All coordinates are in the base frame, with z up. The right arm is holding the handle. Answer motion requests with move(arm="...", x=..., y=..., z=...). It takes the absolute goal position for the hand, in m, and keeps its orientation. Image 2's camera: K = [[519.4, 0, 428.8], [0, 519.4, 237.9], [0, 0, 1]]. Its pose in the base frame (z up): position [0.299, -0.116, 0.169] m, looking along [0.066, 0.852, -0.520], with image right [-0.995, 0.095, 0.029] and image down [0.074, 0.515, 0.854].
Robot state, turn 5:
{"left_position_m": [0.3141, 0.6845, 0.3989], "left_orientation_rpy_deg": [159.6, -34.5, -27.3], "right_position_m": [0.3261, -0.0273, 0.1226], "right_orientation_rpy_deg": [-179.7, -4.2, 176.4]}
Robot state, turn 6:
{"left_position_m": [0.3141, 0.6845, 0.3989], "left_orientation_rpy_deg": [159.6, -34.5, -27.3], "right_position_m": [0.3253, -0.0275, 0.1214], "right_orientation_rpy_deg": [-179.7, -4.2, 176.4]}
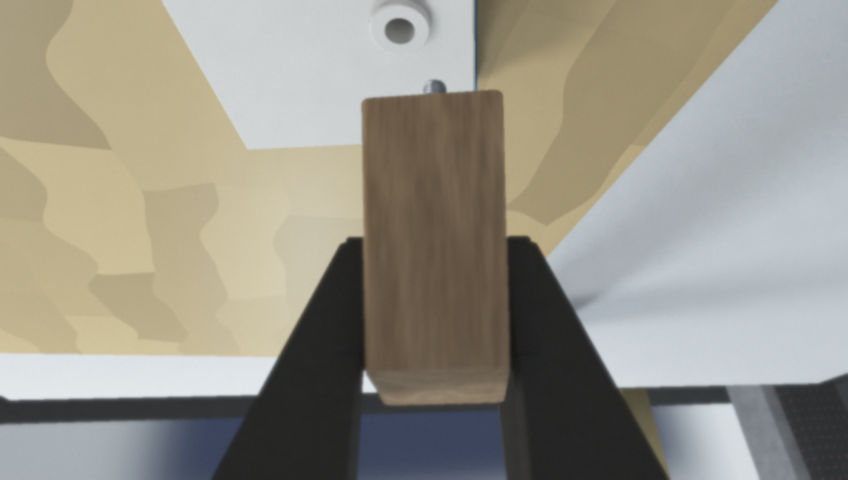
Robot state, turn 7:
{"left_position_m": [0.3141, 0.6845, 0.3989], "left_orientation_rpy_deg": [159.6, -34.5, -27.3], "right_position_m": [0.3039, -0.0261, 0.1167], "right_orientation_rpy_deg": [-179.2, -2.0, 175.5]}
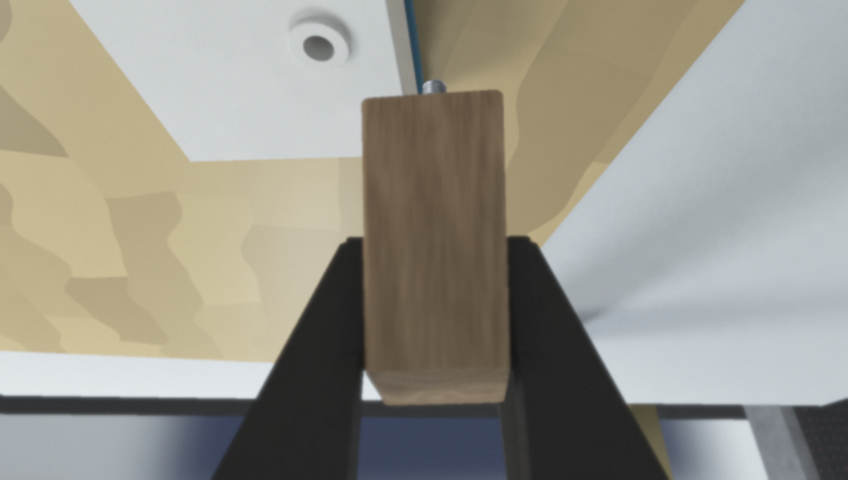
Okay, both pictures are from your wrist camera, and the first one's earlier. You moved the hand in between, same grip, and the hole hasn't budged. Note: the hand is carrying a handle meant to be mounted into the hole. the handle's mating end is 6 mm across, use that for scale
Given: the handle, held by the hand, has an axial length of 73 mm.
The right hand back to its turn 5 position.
move(arm="right", x=0.3261, y=-0.0273, z=0.1226)
